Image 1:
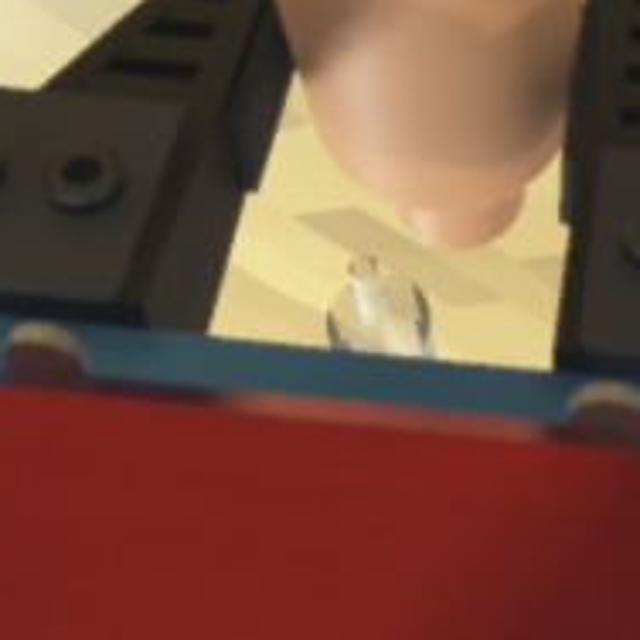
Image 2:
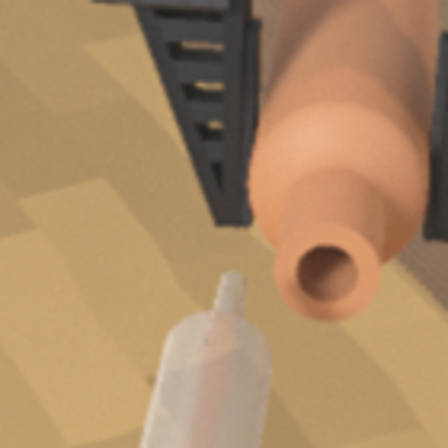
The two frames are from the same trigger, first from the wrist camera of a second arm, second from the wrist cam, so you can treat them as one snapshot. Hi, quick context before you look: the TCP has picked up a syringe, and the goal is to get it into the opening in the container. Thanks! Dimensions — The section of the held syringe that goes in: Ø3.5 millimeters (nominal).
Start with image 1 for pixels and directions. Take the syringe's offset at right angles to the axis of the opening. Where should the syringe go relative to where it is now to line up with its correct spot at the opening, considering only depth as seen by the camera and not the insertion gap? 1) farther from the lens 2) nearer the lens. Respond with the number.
1
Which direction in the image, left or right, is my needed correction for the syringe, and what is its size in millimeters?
Right, 10.9 mm
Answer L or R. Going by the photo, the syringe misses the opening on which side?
L
